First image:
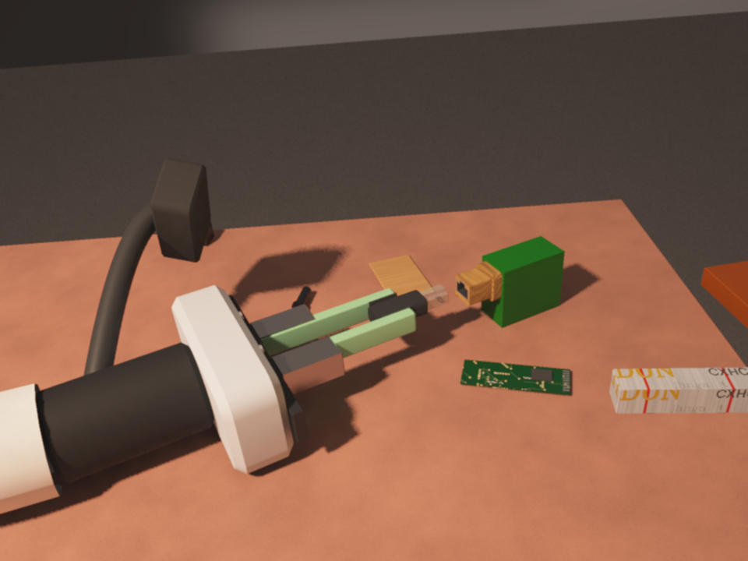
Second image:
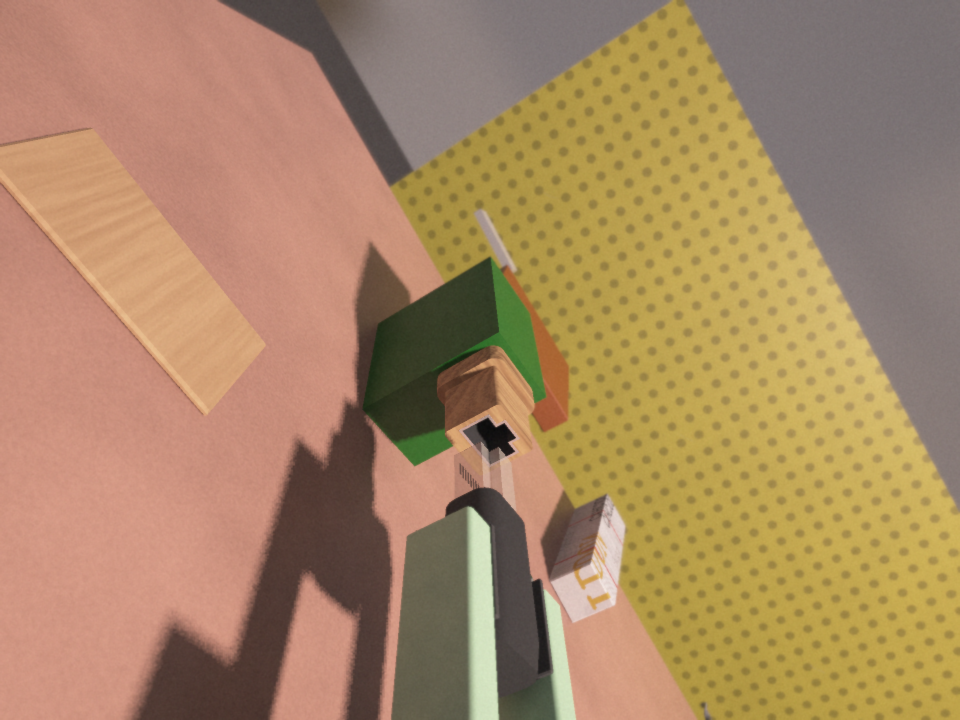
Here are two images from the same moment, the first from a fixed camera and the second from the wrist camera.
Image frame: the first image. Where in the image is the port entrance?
[462, 290]
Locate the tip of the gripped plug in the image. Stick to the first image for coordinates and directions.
[443, 293]
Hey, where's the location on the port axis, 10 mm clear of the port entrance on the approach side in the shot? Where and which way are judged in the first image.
[448, 295]
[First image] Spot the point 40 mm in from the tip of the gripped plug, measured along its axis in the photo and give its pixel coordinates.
[384, 314]
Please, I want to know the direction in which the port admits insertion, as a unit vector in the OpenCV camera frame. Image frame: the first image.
[0.89, -0.30, 0.35]
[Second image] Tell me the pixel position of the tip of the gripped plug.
[482, 465]
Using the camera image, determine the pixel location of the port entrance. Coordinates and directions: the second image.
[489, 441]
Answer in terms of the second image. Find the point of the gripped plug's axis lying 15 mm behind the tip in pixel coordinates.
[485, 517]
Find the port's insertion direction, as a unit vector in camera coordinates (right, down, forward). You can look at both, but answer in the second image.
[-0.03, -0.53, 0.85]
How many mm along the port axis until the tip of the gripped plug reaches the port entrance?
11.3 mm
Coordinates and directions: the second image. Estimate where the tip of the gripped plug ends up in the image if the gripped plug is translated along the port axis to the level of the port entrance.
[480, 432]
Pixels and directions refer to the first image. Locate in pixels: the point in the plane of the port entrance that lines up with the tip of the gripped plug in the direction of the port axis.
[459, 288]
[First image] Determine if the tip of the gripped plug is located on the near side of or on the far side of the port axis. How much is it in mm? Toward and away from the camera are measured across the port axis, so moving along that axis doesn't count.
far side, 2.7 mm
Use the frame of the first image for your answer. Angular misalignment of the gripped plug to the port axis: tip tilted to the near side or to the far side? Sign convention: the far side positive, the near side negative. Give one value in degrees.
0
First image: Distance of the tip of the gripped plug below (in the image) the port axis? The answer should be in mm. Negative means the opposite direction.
-1.9
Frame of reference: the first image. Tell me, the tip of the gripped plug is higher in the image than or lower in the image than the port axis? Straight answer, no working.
higher
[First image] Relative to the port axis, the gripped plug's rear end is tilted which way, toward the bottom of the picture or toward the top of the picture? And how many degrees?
0 degrees
